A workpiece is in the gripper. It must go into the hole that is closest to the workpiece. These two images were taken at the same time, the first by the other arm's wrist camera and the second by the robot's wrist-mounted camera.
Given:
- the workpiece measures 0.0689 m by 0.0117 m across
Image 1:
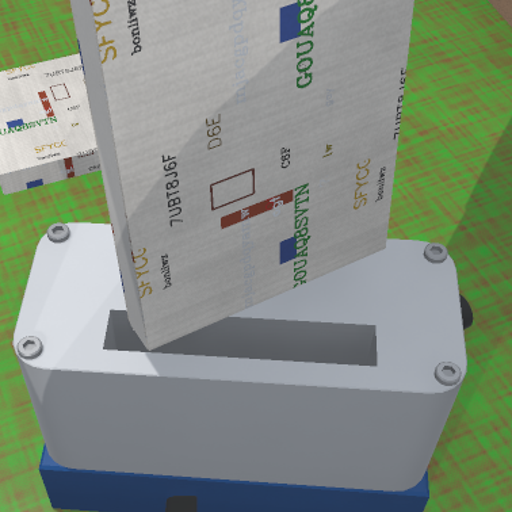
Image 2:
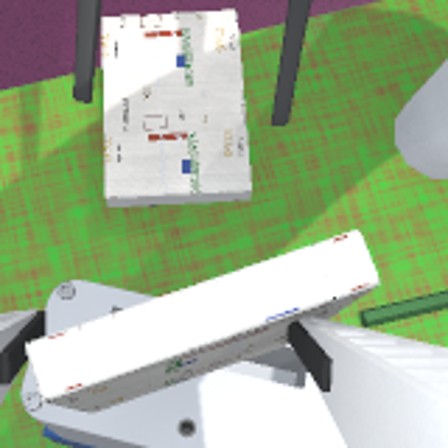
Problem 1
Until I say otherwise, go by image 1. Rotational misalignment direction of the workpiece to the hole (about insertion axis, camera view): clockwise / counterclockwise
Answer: counterclockwise

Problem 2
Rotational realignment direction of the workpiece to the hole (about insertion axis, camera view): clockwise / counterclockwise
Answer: clockwise

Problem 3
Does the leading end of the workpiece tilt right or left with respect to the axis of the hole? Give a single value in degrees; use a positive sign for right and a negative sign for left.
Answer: +3

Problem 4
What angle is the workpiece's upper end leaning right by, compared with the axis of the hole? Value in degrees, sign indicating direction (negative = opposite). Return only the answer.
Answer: -3

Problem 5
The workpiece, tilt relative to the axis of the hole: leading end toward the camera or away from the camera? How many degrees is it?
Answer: 7° toward

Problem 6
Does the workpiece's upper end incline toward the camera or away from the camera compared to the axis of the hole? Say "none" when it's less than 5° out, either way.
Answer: Away

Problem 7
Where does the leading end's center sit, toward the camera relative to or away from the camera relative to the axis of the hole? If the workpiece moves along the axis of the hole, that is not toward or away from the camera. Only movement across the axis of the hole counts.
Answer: Away

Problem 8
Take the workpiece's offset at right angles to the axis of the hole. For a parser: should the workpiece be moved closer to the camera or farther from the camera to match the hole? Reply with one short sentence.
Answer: It should be moved closer to the camera.

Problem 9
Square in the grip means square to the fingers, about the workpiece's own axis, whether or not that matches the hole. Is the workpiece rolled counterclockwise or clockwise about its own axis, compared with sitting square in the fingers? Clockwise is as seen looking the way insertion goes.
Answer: Counterclockwise
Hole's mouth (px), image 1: (240, 337)
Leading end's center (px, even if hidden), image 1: (260, 285)
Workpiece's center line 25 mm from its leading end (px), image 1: (258, 208)
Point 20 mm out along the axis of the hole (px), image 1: (241, 288)
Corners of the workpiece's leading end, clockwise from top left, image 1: (130, 323), (359, 226), (383, 249), (149, 350)
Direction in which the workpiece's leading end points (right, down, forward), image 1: [0.07, 0.69, 0.72]
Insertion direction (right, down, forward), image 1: [0.01, 0.60, 0.80]
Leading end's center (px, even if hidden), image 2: (187, 361)
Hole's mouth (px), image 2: (206, 346)
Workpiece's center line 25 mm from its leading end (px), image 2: (190, 353)
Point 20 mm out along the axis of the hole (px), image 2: (207, 332)
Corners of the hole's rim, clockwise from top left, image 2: (112, 306), (311, 352), (303, 389), (102, 341)
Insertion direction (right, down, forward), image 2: [0.03, 0.28, 0.96]
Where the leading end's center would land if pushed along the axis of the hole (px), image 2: (187, 368)
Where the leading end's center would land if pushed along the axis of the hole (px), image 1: (259, 311)

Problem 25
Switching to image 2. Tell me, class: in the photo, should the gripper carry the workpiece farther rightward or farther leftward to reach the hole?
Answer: It should carry it farther rightward.

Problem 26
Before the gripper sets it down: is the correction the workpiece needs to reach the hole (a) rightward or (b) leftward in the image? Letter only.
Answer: a
